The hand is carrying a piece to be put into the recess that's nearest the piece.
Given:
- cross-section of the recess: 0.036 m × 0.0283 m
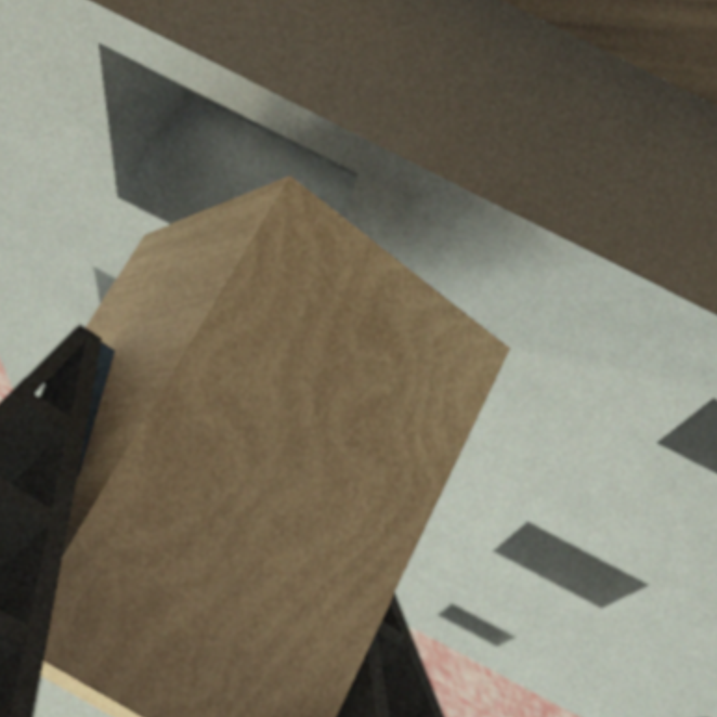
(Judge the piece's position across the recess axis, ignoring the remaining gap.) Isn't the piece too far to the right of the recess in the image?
Yes
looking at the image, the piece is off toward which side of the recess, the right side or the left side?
the right side
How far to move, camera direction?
5.4 mm away from the camera.
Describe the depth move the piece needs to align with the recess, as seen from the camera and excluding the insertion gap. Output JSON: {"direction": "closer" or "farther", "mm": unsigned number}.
{"direction": "farther", "mm": 5.4}
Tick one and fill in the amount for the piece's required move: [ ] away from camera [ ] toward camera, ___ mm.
Away from camera, 5.4 mm
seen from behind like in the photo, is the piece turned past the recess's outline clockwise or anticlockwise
clockwise
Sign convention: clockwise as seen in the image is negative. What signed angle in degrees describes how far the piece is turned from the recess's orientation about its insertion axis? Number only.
-27
